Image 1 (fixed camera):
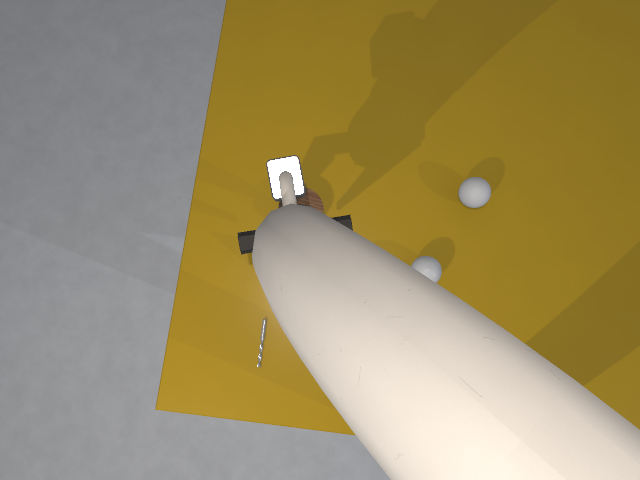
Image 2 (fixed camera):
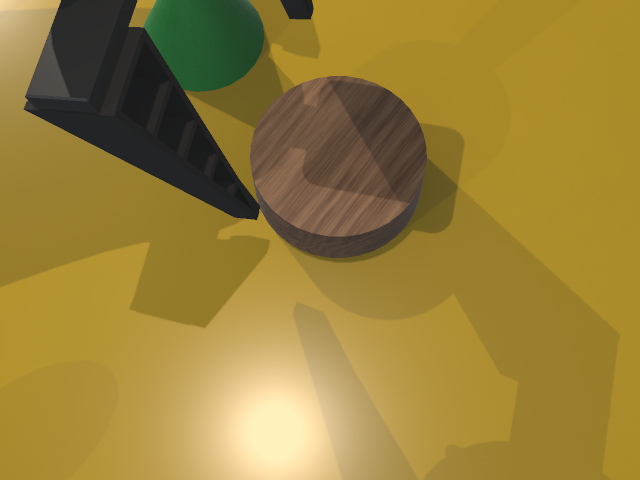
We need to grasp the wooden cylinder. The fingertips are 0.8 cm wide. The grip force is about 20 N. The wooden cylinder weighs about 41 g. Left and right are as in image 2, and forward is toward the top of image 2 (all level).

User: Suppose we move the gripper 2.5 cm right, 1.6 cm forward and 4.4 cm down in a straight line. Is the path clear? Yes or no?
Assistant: No
